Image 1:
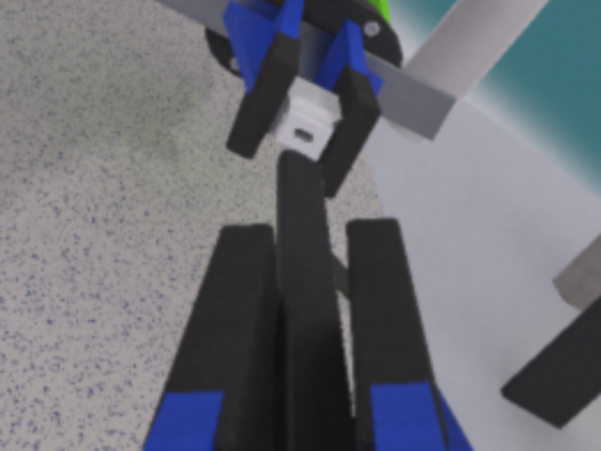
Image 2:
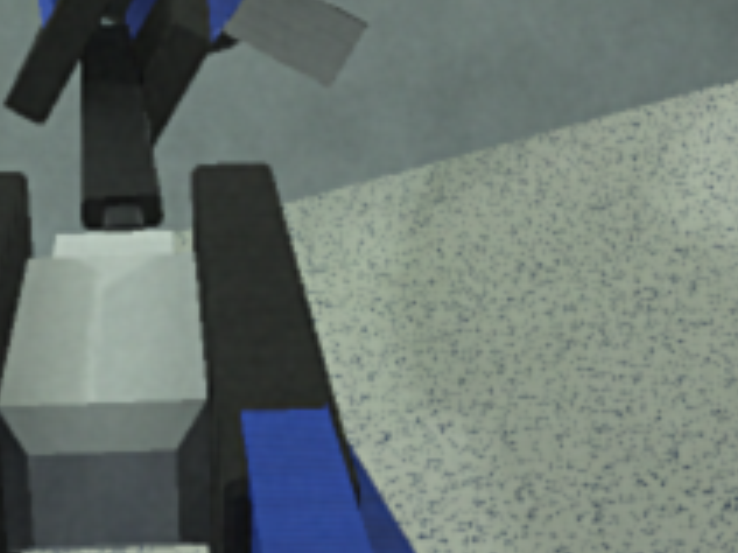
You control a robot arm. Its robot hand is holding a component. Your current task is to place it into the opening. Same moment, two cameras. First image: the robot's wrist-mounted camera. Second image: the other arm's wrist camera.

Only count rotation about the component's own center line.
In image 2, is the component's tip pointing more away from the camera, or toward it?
Toward

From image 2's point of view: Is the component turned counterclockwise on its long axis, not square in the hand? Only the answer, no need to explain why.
Yes
